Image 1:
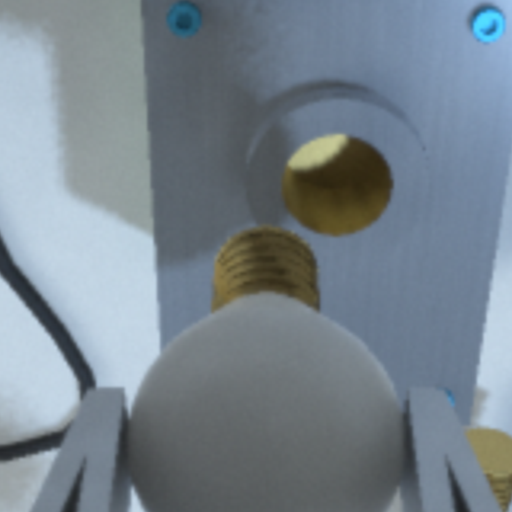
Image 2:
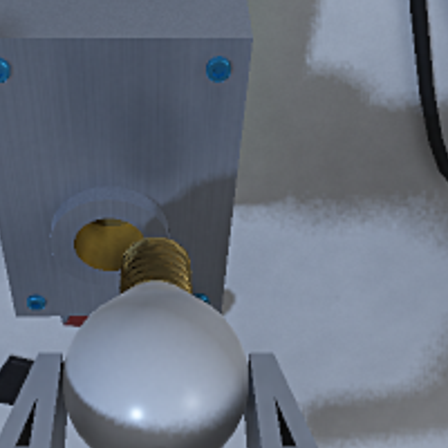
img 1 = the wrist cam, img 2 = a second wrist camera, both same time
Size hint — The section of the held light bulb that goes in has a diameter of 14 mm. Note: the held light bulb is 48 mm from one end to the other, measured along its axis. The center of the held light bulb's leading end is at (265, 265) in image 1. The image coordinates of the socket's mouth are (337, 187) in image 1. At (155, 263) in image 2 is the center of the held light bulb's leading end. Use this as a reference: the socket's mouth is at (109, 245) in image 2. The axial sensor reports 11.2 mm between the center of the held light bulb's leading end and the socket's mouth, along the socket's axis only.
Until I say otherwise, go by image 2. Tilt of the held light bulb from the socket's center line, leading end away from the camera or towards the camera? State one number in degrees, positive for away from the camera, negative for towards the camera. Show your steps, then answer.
Leading end at (155, 263)
30 mm back along its center line: (155, 372)
If it were straight, that would be at (159, 386)
The difference has a component of 13.1 px towards the camera
At about 3.43 px/mm, that's 13.1 / 3.43 = 3.8 mm
Its tail end leans asin(3.8 / 30) = 7° that way, so its leading end points away from the camera
So: 7
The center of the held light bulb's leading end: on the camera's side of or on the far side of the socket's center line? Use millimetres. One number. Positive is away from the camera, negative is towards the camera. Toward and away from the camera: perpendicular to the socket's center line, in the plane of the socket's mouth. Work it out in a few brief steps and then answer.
Image 2: leading end at (155, 263), socket at (109, 245)
Image 1: leading end at (265, 265), socket at (337, 187)
Let g be the gap along the axis, d the offset away from image 2's camera, and s the offset to the right in image 2
s ≈ 9.3 mm
In image 2 it looks 3.2 mm out along the axis: 0.69 g + 0.72 d - 0.03 s = 3.2
In image 1 it looks 9.5 mm out along the axis: 0.46 g - 0.88 d - 0.1 s = 9.5
Solving: g = 11.3 mm, d = -6.0 mm
So: -6.0
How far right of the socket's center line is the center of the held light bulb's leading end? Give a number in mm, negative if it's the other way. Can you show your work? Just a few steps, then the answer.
Leading end at (155, 263), socket at (109, 245)
Gap along the axis ≈ 11.2 mm
Pushed straight in, it lands at (154, 224)
Its miss has a component of 44.8 px right
Scale that way ≈ 4.8 px/mm
Offset = 44.8 / 4.8 = 9.3 mm
So: 9.3
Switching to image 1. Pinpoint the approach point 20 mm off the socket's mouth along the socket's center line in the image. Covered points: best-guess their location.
(341, 263)
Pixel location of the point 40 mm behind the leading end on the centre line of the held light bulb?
(266, 495)
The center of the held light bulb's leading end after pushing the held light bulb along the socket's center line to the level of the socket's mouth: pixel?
(267, 223)
